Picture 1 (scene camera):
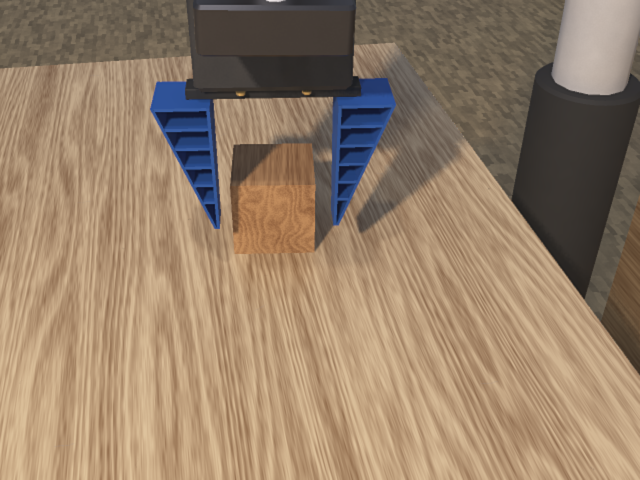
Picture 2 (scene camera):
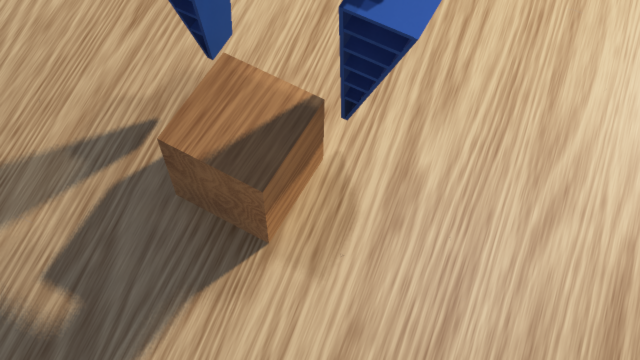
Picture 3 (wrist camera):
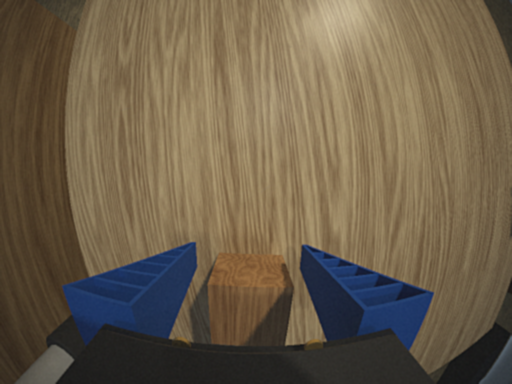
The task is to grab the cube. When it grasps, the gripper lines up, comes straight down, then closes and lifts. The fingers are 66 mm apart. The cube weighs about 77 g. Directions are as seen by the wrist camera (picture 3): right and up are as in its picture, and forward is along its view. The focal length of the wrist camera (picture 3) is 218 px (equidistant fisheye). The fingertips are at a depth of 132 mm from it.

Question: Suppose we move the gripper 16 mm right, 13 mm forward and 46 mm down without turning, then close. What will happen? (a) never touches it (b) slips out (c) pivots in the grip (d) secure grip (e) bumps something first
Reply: e

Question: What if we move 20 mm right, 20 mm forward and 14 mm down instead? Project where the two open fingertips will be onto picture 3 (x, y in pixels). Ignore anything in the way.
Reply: (231, 266) and (320, 265)

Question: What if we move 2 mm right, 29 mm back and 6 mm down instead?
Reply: (186, 281) and (314, 283)

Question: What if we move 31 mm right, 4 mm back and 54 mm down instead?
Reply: (246, 331) and (339, 325)
